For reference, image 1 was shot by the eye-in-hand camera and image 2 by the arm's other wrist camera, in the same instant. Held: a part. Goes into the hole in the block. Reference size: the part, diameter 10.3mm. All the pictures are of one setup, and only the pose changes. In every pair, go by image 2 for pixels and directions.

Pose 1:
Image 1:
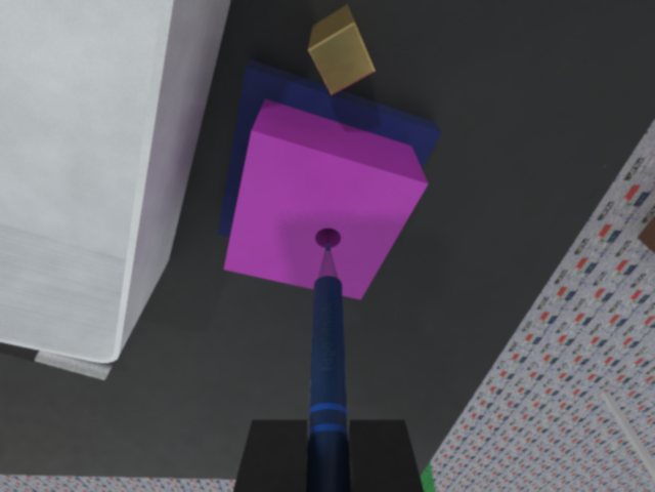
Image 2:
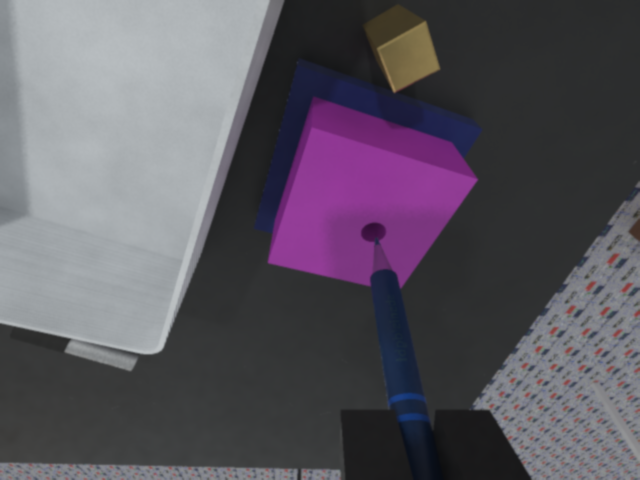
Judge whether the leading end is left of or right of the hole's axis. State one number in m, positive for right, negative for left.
0.0007
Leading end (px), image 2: [376, 238]
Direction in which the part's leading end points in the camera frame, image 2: [0.00, -0.65, 0.76]
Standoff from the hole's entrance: 0.0075 m

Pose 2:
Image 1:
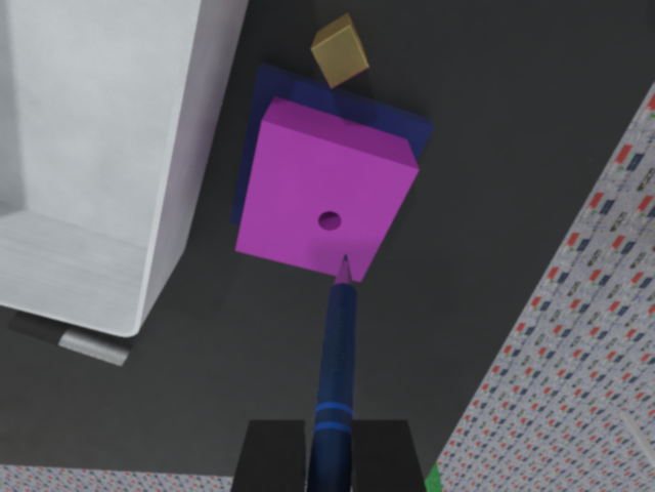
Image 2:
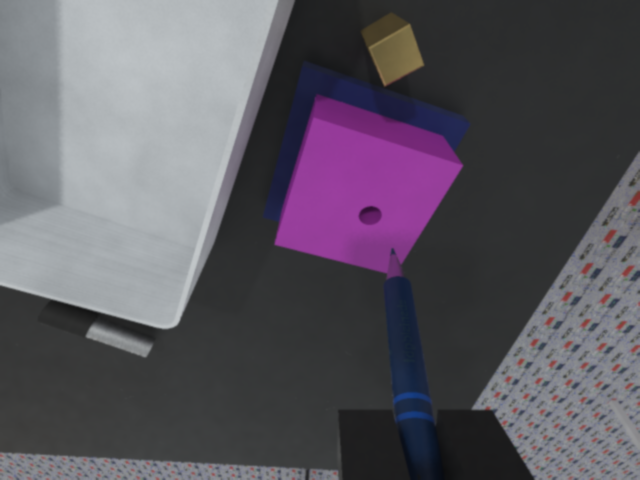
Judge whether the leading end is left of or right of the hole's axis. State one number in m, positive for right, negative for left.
0.0072
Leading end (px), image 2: [392, 248]
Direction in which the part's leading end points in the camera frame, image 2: [0.09, -0.58, 0.81]
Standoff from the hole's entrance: 0.0246 m

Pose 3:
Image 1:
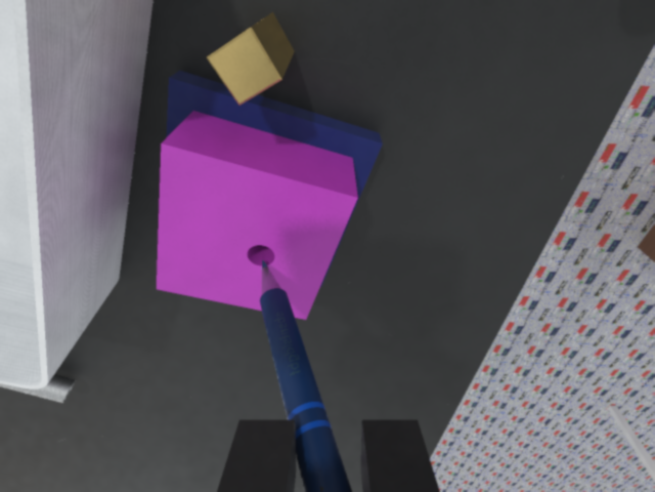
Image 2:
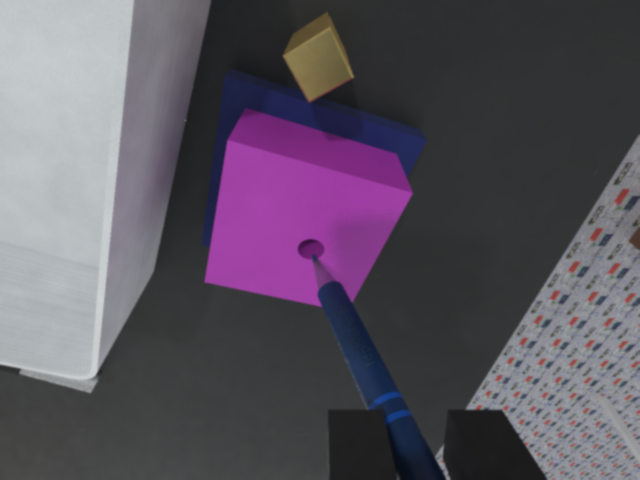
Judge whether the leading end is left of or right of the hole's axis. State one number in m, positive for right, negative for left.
0.0007
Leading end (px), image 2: [312, 255]
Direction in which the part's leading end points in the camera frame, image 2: [-0.32, -0.55, 0.77]
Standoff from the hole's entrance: 0.0003 m

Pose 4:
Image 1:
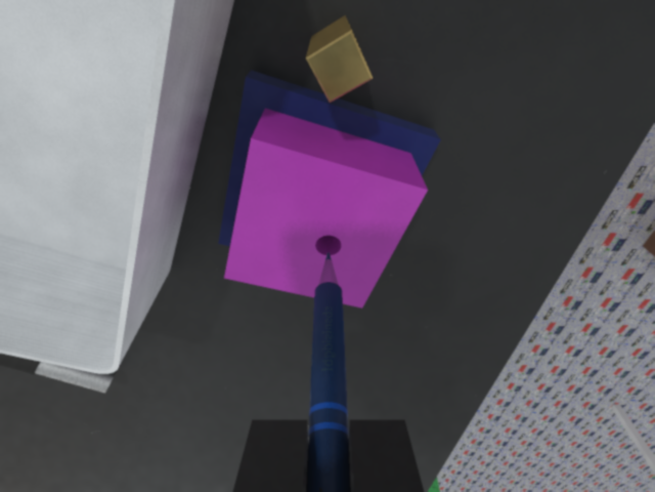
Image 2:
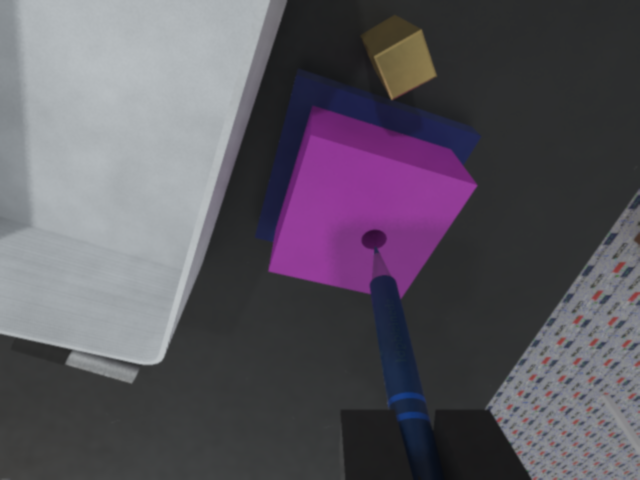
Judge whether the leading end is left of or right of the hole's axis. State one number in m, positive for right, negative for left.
0.0000
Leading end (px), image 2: [375, 247]
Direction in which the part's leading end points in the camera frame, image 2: [0.00, -0.59, 0.81]
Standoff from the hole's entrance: 0.0052 m
